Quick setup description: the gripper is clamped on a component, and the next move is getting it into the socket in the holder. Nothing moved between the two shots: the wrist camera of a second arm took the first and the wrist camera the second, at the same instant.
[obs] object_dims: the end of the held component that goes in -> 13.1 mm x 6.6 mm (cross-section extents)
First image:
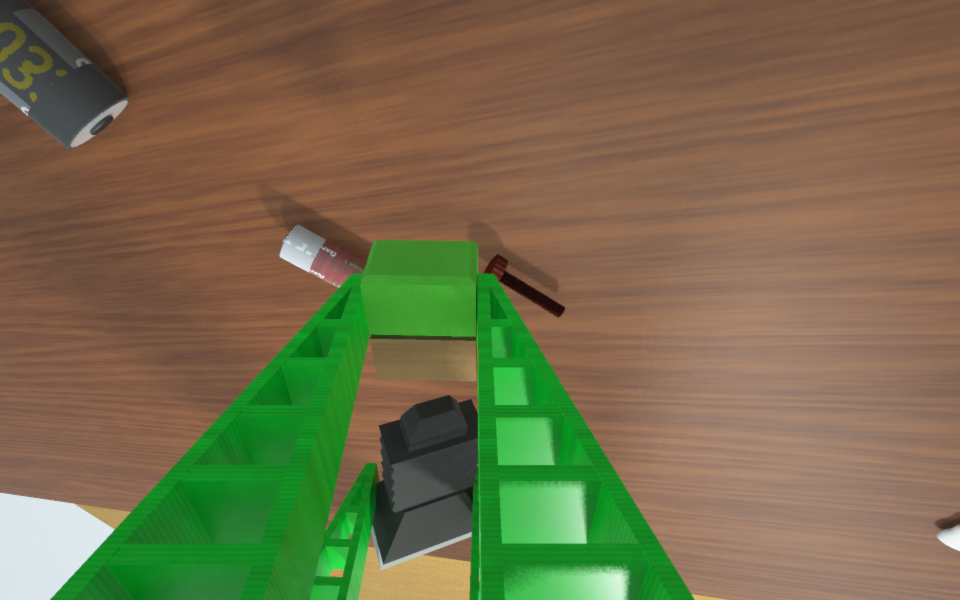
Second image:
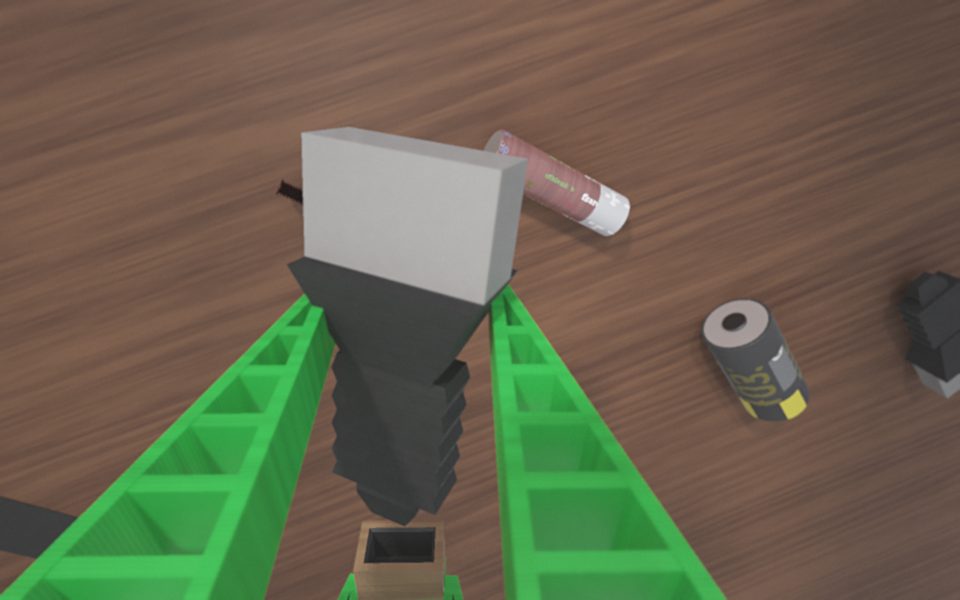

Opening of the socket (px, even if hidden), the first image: (429, 356)
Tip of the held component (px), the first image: (435, 407)
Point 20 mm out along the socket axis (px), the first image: (434, 419)
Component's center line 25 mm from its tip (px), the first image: (430, 461)
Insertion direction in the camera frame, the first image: [0.00, -0.76, -0.65]
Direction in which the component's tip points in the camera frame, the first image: [0.10, -0.68, -0.72]
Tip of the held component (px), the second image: (392, 512)
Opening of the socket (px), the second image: (400, 544)
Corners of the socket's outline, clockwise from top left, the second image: (371, 530), (432, 529), (431, 559), (366, 560)
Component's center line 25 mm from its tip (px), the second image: (398, 412)
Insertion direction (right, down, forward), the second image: [-0.01, 0.86, 0.52]
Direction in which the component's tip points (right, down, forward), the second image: [-0.11, 0.90, 0.42]
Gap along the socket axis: 13.3 mm
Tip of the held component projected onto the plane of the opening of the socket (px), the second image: (397, 552)
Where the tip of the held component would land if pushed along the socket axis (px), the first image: (431, 363)
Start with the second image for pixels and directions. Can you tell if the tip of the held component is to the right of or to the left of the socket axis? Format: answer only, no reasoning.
Left
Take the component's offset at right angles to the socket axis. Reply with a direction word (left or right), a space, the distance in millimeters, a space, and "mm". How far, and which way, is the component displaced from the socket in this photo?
left 1.0 mm
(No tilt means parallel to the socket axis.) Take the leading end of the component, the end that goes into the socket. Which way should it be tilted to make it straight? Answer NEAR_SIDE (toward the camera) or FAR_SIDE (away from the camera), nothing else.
FAR_SIDE
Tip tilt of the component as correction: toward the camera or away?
As correction, the tip should be tilted 5° away from the camera.
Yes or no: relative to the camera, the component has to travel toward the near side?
No
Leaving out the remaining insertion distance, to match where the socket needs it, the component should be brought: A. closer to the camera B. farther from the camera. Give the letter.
B
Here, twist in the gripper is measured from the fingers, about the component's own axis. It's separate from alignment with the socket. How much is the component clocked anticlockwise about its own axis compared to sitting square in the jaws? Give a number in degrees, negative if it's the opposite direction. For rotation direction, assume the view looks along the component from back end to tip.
-23
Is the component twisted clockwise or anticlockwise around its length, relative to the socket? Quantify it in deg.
24° clockwise
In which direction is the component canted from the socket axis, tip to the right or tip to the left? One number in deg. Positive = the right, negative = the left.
-7
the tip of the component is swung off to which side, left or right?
left
